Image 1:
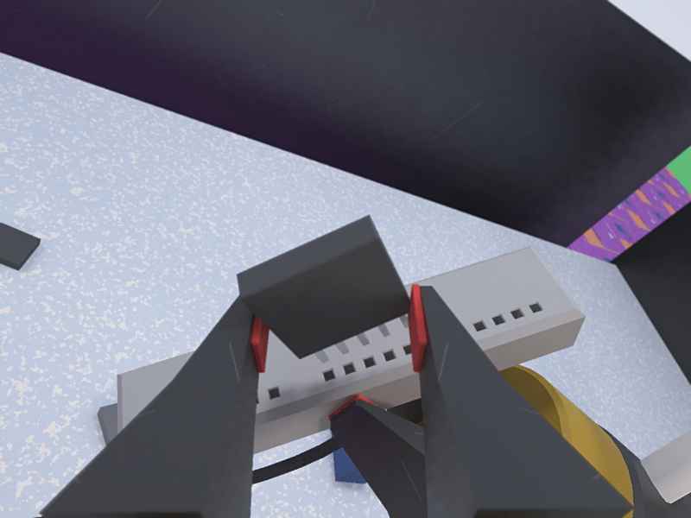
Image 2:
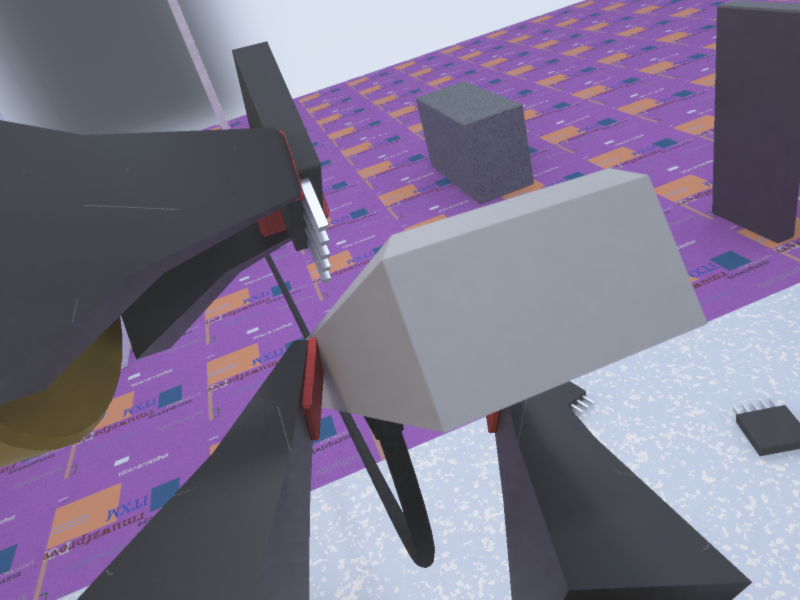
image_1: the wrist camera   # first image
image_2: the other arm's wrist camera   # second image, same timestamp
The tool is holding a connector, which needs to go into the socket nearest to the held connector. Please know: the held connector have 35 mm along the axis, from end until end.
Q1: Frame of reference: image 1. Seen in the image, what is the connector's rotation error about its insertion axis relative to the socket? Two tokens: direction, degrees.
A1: clockwise 3
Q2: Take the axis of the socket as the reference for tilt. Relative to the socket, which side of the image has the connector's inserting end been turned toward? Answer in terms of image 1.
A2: Right
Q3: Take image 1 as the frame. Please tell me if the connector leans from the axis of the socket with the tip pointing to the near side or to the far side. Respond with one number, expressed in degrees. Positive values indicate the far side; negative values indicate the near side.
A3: 3
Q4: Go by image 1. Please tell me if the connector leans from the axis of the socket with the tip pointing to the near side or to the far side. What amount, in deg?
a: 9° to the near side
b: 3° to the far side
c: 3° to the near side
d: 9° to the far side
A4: b
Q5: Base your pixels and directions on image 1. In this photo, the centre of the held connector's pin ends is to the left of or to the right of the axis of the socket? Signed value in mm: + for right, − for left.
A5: 0
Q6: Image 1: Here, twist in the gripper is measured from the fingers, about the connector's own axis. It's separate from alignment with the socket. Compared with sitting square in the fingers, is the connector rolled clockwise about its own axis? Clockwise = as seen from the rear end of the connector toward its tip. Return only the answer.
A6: no
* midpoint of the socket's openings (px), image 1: (369, 361)
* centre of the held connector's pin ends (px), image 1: (365, 342)
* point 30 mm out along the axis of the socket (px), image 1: (358, 285)
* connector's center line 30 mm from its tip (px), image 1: (315, 271)
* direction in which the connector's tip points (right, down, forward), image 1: [0.33, 0.55, 0.76]
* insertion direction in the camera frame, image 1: [0.10, 0.65, 0.75]
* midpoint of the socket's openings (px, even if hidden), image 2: (345, 309)
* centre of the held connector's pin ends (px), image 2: (325, 256)
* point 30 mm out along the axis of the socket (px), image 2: (287, 144)
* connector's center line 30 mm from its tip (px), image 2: (268, 118)
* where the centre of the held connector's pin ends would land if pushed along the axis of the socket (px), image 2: (344, 309)
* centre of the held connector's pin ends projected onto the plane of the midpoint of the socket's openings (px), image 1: (368, 362)
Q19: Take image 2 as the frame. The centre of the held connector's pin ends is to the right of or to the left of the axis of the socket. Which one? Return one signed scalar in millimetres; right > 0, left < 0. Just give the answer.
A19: 0
